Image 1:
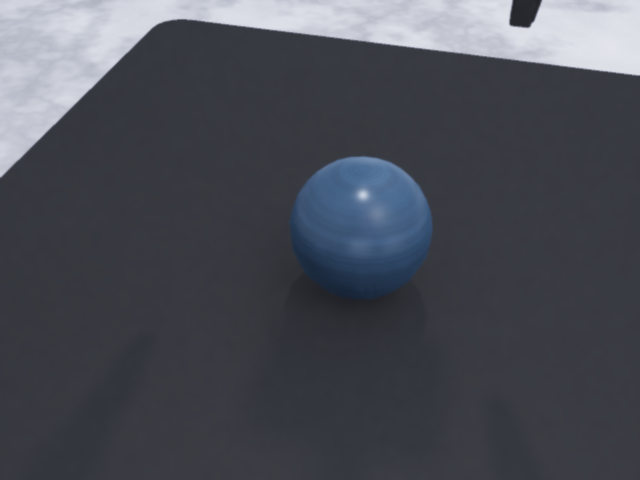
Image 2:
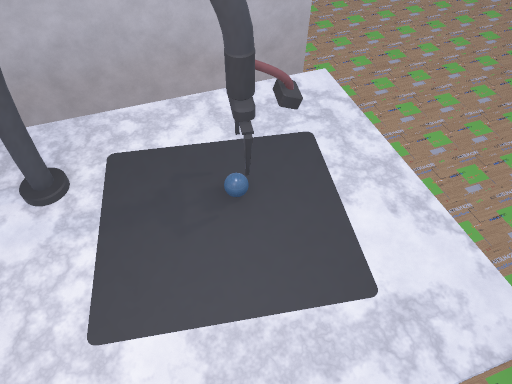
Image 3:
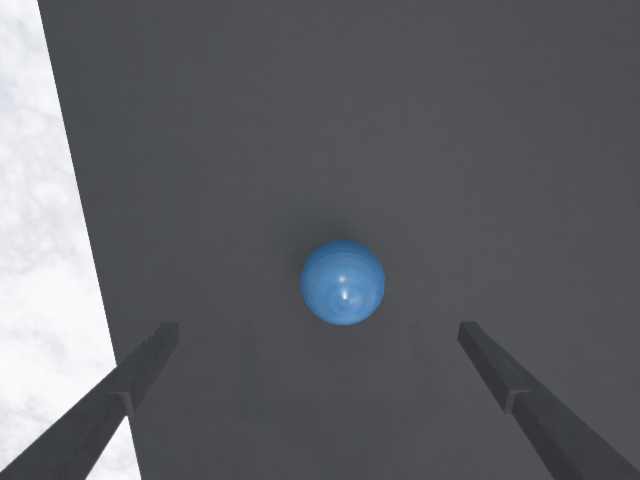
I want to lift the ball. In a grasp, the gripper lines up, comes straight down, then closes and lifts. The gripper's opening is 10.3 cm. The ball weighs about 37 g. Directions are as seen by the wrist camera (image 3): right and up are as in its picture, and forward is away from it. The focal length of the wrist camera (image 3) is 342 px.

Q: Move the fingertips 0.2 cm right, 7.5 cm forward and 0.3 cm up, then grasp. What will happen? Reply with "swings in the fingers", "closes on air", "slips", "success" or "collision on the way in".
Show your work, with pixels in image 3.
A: Open fingertips: [234, 293] and [409, 292]
Their height above the table: 2.6 cm
Way in: clear.
The fingers overlap it by 2.2 cm from their tips.
Width at the pads: 4.7 cm
Once gripped, the pads press on it about 15° from head-on.
Weight: about 37 g
Center of mass: [342, 281], 0.6 cm horizontally from the middle of where it's gripped
The pads can hold that.
Answer: success
